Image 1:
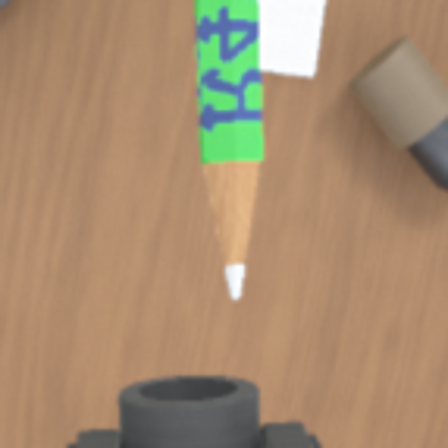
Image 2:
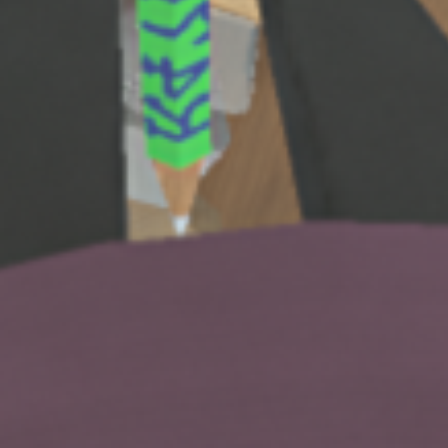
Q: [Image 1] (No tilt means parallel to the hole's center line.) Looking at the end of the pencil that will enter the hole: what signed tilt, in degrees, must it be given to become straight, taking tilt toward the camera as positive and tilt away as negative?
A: -3°

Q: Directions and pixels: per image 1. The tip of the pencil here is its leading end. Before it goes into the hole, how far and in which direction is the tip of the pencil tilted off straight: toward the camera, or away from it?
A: 3° toward the camera

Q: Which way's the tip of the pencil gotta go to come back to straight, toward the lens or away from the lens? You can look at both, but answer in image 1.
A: Away

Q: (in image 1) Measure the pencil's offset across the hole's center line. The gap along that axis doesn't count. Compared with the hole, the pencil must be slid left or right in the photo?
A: Left

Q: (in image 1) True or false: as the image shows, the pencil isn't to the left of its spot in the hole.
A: True

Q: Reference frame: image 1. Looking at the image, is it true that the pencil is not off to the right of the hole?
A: No

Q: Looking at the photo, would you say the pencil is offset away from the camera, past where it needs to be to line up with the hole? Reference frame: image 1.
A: Yes

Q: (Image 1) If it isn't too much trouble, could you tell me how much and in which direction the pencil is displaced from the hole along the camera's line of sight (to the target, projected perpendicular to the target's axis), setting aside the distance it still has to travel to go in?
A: 10 mm away from the camera

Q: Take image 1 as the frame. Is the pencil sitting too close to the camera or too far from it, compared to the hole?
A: Too far
